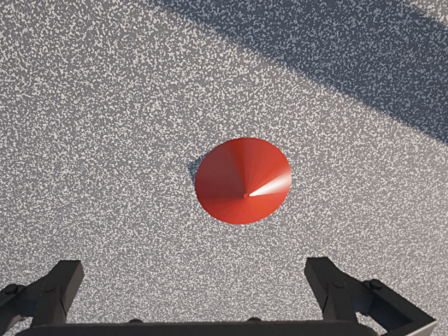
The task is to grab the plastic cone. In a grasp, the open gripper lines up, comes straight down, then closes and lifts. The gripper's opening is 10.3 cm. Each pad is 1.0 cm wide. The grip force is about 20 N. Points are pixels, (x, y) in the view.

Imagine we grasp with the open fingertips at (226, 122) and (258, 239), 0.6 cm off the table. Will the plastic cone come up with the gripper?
No.
